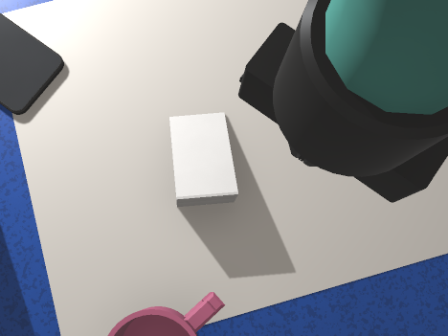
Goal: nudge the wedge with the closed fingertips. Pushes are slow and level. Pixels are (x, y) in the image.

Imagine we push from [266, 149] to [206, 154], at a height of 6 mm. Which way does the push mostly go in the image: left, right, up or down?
left

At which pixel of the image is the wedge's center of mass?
[202, 168]

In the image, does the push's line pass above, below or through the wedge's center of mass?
Above it

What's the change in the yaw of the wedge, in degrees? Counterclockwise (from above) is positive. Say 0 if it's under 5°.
30
